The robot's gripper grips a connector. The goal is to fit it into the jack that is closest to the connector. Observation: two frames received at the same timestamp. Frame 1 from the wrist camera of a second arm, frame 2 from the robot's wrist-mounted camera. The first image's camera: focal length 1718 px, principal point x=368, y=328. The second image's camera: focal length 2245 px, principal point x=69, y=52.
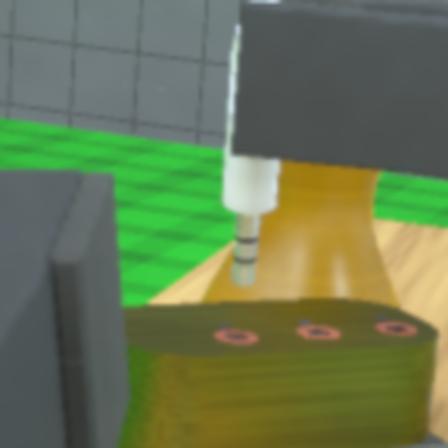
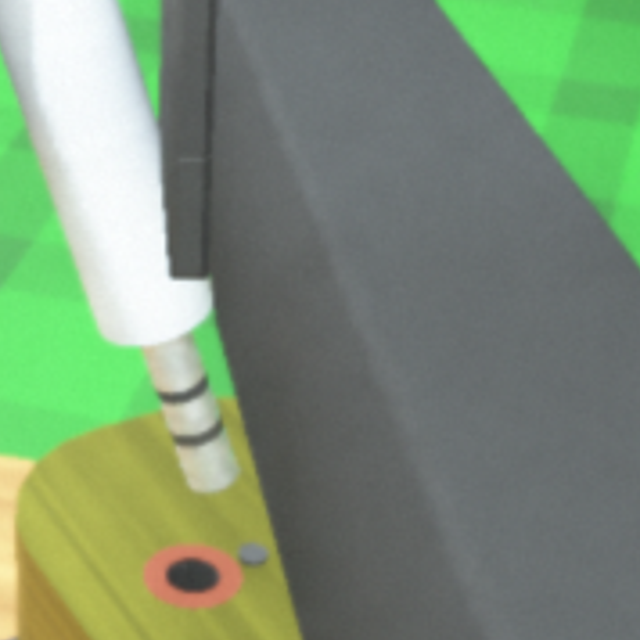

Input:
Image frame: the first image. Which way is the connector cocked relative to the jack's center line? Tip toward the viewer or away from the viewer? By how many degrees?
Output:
Away, 17 degrees
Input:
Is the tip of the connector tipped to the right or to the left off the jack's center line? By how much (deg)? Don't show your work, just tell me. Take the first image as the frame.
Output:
0 degrees
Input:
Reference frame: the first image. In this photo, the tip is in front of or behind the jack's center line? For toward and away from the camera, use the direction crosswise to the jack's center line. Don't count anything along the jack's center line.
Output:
Behind
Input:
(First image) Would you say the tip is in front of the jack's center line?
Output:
No
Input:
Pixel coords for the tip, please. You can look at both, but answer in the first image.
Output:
x=242, y=282
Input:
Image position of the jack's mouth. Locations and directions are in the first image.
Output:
x=236, y=337
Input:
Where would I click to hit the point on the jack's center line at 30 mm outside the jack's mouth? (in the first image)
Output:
x=252, y=141
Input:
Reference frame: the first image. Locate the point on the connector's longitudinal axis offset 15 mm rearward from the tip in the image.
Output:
x=249, y=195
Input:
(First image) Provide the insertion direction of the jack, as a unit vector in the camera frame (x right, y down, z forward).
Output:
[-0.10, 0.96, 0.26]
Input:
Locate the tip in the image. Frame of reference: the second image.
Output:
x=215, y=481
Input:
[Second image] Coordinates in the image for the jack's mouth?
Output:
x=192, y=576
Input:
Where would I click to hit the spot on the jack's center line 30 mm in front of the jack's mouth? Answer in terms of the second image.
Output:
x=204, y=193
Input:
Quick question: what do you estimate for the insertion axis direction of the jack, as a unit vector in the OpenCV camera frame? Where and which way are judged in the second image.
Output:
[0.00, 0.90, 0.44]
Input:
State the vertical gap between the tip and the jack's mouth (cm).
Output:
0.8 cm
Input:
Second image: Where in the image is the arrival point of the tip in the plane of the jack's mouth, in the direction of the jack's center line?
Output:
x=211, y=578
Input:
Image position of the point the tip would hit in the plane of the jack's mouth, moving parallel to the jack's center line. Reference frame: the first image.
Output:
x=238, y=334
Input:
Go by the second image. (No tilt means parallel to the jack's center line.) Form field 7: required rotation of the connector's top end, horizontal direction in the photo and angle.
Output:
Right, 17°
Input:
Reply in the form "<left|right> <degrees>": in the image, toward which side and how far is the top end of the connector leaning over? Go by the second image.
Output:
left 17
